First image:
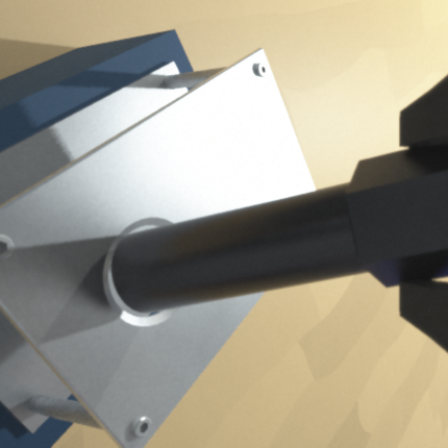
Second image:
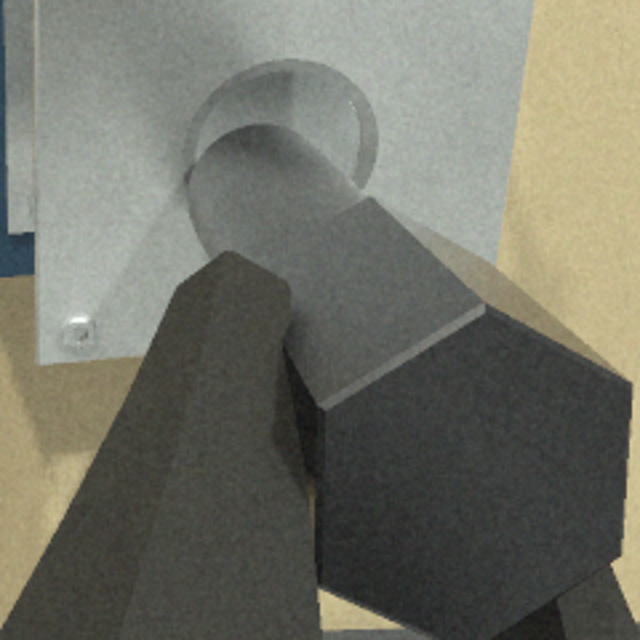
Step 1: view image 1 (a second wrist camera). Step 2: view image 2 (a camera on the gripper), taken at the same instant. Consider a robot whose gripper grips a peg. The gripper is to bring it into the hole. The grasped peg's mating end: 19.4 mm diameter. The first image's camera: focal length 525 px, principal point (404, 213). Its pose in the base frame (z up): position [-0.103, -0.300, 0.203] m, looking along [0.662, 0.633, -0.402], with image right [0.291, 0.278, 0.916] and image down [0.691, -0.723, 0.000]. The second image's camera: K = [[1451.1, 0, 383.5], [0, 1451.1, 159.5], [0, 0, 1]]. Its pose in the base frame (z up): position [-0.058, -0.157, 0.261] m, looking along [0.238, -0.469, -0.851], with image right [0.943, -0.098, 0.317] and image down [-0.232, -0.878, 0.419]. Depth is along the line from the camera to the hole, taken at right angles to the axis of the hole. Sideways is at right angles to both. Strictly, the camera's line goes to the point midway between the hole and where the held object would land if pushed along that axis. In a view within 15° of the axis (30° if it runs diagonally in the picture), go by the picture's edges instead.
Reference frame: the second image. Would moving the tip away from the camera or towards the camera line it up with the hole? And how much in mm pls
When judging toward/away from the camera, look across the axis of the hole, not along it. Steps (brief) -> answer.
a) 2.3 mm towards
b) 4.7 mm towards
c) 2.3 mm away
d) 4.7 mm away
The second image: tip at (258, 193), hole at (282, 153)
The first image: tip at (139, 273), hole at (153, 271)
Let g be the gap along the axis, d the offset away from the second image's camera, and s the offset to the right in the second image
s ≈ -5.3 mm
In the second image it looks 2.9 mm out along the axis: 0.49 g + 0.87 d + 0.02 s = 2.9
In the first image it looks -2.9 mm out along the axis: 0.66 g - 0.21 d + 0.72 s = -2.9
Solving: g = 2.1 mm, d = 2.3 mm
Answer: a
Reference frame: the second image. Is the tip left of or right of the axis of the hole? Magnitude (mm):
5.3 mm left
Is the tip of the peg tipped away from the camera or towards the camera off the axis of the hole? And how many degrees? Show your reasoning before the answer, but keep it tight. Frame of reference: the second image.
Tip at (258, 193)
50 mm back along its center line: (343, 306)
If it were straight, that would be at (377, 407)
The difference has a component of 95.0 px towards the camera
At about 7.88 px/mm, that's 95.0 / 7.88 = 12.1 mm
Its tail end leans asin(12.1 / 50) = 14° that way, so its tip points away from the camera
Answer: 14 degrees away
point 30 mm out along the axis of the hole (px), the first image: (249, 277)
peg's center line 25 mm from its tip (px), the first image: (229, 254)
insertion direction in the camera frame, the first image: [-0.92, 0.00, 0.40]
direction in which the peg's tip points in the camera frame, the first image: [-0.94, 0.20, 0.26]
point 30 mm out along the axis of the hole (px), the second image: (349, 261)
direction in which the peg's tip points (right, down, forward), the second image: [-0.25, -0.20, 0.95]
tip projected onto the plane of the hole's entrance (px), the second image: (255, 186)
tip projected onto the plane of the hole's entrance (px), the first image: (132, 272)
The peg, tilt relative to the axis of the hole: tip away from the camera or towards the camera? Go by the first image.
towards
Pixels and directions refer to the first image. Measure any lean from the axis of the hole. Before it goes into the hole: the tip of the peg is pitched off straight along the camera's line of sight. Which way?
Toward the lens
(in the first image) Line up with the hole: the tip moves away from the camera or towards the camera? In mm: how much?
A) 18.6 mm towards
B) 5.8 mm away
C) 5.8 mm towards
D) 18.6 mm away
B
